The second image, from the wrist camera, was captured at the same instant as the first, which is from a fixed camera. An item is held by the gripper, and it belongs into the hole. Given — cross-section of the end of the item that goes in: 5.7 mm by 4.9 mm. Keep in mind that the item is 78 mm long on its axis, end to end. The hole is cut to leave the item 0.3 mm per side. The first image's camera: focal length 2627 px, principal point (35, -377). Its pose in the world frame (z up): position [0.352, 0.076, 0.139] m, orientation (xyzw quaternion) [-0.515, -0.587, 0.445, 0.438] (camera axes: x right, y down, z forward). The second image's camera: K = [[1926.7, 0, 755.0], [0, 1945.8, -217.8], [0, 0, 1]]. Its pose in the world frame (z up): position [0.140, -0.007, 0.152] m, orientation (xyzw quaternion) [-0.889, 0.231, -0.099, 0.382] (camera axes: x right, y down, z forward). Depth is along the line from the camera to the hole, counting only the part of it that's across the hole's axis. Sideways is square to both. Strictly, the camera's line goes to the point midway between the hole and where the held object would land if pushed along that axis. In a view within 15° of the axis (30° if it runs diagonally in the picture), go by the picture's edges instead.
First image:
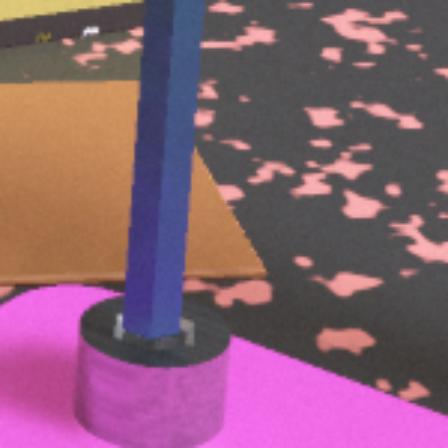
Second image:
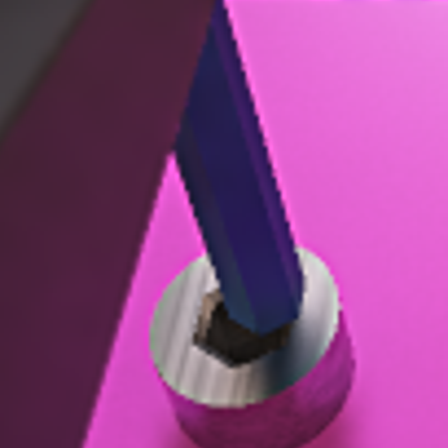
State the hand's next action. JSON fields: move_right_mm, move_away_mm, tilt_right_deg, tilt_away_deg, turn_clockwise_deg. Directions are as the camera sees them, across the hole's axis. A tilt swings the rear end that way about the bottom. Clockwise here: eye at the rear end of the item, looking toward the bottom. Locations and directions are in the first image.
{"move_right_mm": 0.3, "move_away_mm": 1.9, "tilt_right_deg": 0, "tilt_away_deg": 0, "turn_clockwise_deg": 1}
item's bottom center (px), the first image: (151, 326)
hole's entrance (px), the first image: (154, 329)
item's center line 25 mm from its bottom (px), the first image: (171, 51)
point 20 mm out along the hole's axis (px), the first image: (170, 113)
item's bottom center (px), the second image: (268, 302)
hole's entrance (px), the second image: (244, 319)
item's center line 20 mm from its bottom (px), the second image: (214, 130)
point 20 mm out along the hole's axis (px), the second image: (187, 150)
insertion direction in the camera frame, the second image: [0.00, 0.73, 0.69]
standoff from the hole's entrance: 1.3 mm
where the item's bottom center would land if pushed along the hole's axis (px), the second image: (271, 311)
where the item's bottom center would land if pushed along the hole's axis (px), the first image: (150, 339)

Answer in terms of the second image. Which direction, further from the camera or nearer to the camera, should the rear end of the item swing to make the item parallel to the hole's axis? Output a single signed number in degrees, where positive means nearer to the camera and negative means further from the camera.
0
